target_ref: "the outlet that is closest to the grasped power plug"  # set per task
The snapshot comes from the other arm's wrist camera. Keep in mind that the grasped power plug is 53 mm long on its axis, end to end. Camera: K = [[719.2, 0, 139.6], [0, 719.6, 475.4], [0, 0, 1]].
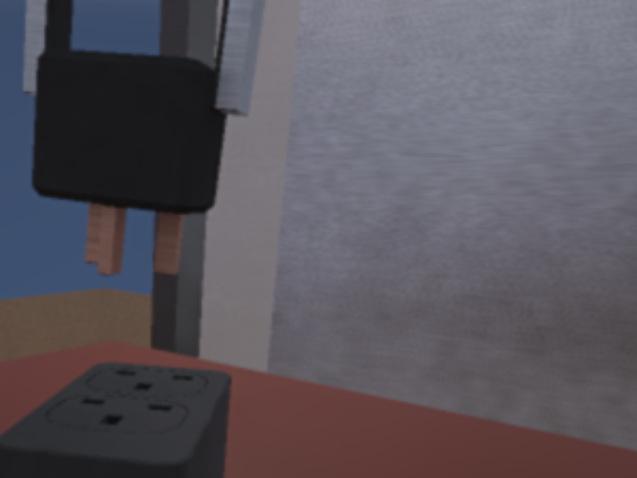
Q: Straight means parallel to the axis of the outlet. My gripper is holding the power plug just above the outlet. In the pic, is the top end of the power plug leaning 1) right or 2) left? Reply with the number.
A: 1
